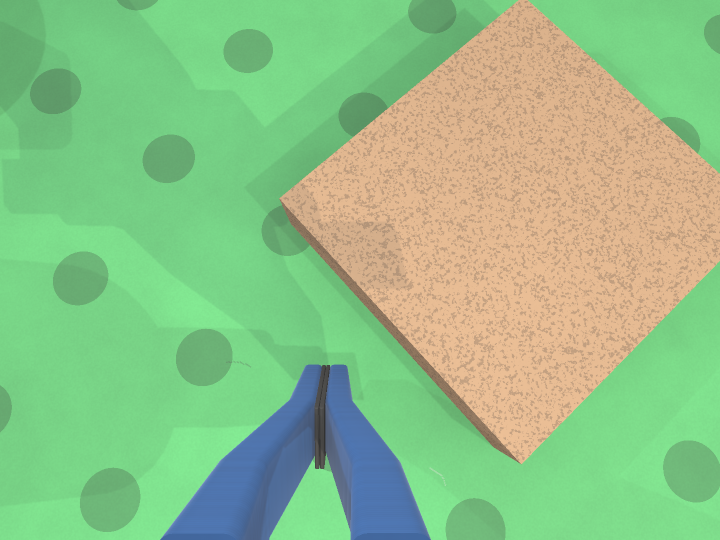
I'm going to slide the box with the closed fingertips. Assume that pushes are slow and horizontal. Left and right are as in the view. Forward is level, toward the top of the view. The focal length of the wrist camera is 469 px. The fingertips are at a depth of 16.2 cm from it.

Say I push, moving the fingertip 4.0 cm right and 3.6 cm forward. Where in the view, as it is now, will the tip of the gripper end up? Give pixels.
(437, 287)

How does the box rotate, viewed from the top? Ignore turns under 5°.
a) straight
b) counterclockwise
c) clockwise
a
